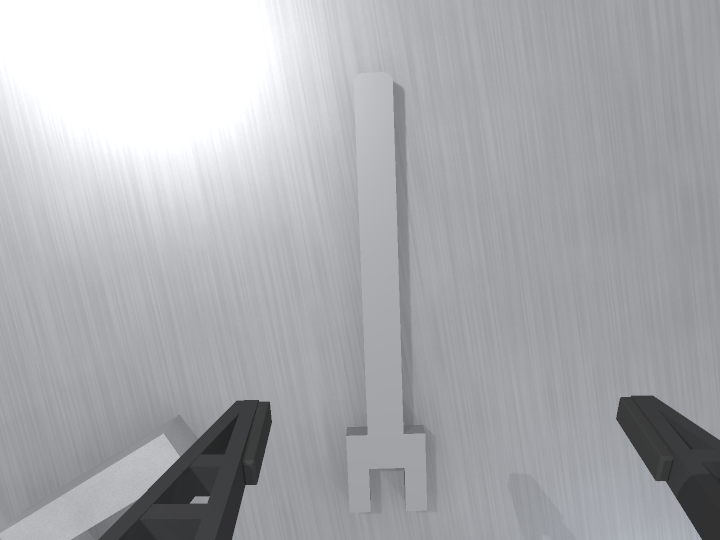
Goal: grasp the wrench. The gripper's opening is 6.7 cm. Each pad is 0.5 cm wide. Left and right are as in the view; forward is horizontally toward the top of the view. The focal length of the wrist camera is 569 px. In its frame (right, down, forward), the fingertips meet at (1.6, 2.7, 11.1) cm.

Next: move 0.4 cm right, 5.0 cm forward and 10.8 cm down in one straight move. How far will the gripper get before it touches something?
All the way
